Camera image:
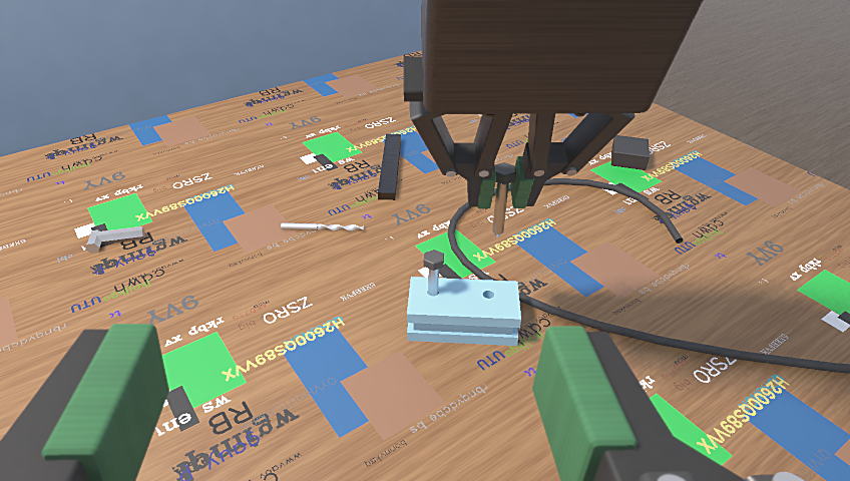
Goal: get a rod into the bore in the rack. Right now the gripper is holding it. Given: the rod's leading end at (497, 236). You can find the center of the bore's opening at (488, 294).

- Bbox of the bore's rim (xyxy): [482, 290, 494, 298]
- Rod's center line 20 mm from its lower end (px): (500, 205)
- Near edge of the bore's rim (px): (488, 298)
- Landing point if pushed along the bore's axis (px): (491, 295)

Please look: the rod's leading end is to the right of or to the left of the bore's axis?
Right

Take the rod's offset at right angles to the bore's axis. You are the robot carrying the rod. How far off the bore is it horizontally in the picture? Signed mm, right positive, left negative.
+1.6 mm

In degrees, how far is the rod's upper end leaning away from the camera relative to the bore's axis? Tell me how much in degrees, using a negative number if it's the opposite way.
-1

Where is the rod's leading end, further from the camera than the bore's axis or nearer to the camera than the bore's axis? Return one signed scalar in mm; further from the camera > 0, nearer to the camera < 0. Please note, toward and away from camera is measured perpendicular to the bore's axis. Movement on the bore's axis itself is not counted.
-0.7
